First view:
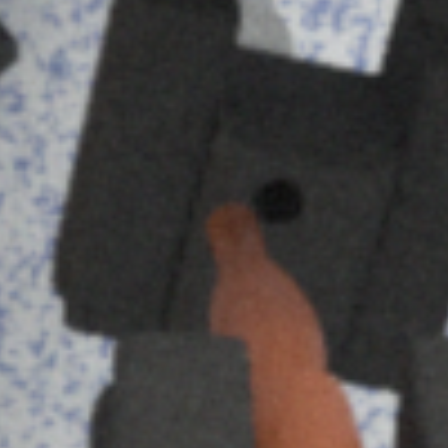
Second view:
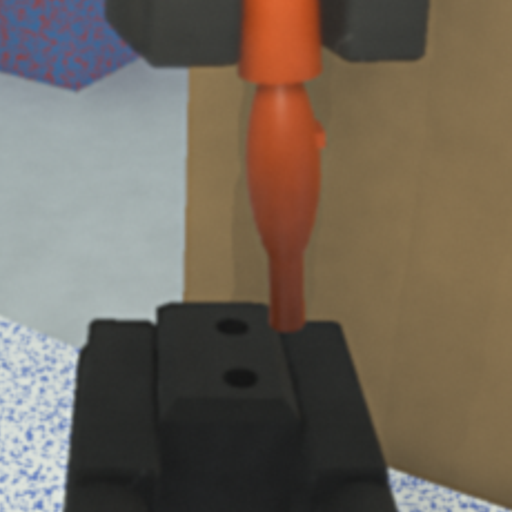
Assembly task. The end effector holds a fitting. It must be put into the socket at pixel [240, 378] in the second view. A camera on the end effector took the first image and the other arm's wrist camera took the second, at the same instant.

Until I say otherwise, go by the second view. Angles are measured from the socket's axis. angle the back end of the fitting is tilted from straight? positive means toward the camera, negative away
+2°
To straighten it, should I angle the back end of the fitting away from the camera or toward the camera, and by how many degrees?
Away from the camera, 2 degrees
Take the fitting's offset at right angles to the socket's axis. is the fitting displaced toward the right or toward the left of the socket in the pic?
toward the right
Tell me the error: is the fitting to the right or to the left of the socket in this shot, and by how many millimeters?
To the right, 4.2 millimeters
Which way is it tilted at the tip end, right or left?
right
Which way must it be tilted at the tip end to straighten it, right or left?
left
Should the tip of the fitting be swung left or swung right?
It should be swung left.
